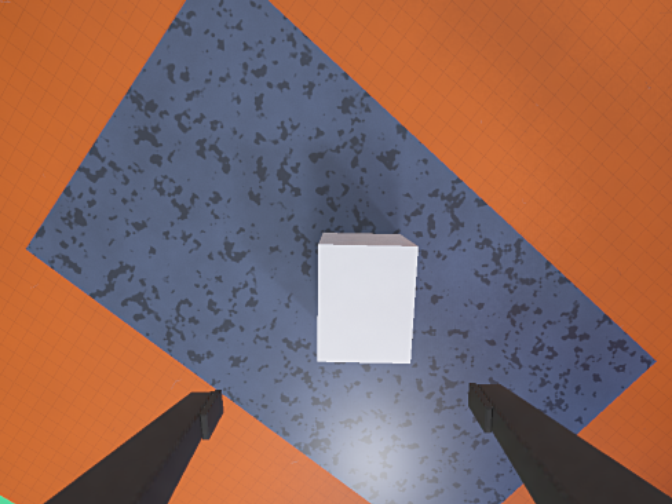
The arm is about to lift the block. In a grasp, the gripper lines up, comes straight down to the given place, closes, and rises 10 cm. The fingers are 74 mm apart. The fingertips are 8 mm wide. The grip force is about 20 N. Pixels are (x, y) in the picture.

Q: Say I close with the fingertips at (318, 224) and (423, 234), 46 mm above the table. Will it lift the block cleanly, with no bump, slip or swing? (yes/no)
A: no
